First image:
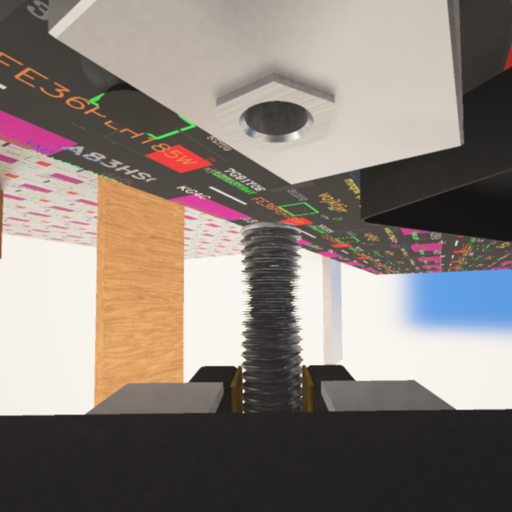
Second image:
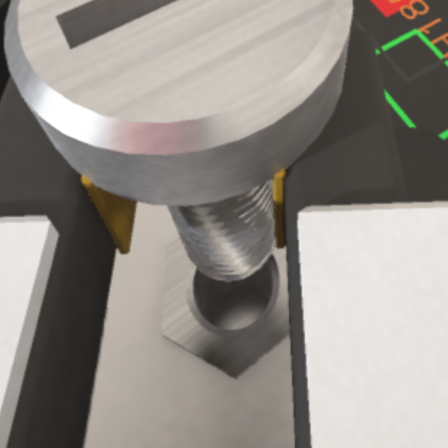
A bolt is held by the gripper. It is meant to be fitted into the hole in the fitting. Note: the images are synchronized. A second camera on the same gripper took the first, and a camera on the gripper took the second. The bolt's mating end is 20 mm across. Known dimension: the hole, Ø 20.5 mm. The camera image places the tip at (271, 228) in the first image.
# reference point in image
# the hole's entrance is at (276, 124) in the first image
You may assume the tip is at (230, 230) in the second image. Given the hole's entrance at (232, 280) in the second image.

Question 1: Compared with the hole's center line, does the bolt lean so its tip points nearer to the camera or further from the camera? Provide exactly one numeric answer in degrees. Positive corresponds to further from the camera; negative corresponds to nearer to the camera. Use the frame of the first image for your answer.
0
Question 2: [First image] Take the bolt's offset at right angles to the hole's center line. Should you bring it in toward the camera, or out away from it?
In toward the camera
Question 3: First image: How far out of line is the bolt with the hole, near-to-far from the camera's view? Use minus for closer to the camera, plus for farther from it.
+0.6 mm
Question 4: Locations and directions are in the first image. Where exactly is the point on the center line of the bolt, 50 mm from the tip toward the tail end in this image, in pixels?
(272, 387)
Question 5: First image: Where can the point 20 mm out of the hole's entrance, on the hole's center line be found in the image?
(276, 185)
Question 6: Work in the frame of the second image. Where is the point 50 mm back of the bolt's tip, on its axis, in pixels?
(205, 109)
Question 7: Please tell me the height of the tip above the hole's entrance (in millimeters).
33.7 mm
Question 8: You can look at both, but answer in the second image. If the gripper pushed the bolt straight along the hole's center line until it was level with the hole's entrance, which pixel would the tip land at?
(240, 277)
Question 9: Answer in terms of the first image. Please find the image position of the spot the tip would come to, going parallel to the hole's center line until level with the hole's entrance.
(270, 125)
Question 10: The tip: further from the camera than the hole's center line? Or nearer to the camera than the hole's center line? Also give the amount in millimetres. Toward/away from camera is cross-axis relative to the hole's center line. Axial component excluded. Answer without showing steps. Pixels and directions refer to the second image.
further, 0.1 mm
